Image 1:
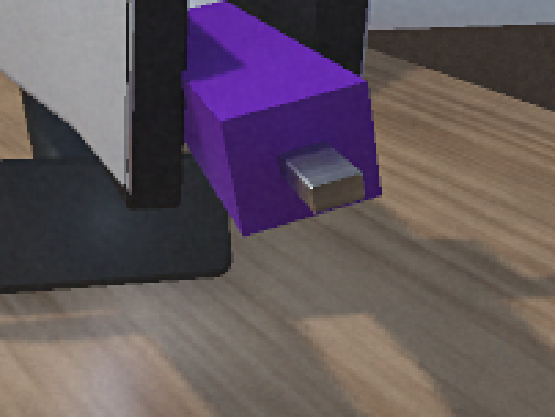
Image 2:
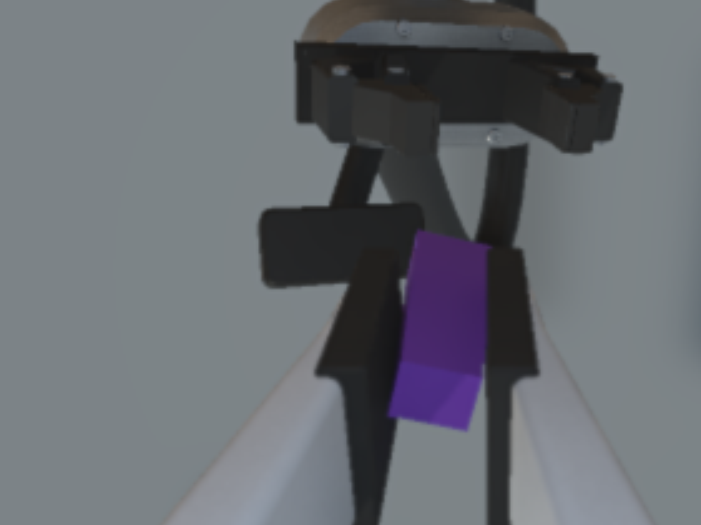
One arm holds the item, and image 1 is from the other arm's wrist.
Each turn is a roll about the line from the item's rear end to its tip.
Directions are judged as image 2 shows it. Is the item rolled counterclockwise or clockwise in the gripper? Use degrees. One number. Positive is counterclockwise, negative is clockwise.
-14
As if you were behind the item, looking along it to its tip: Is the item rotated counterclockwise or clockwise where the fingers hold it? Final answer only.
clockwise
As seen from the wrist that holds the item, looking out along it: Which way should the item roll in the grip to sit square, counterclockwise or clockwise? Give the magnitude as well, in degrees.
counterclockwise, 14 deg
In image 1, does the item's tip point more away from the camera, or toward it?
toward
